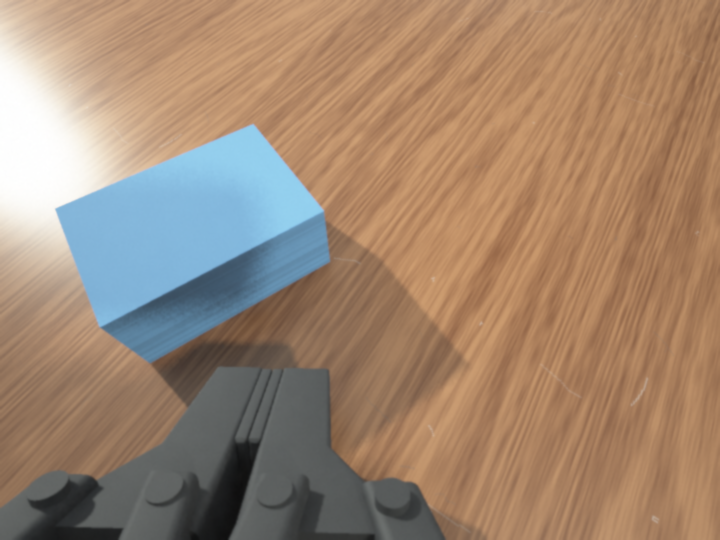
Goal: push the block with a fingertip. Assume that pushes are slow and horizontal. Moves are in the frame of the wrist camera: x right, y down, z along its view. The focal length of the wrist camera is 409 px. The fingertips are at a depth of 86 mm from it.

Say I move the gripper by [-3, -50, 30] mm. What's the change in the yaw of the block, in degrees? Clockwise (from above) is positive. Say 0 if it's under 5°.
-39
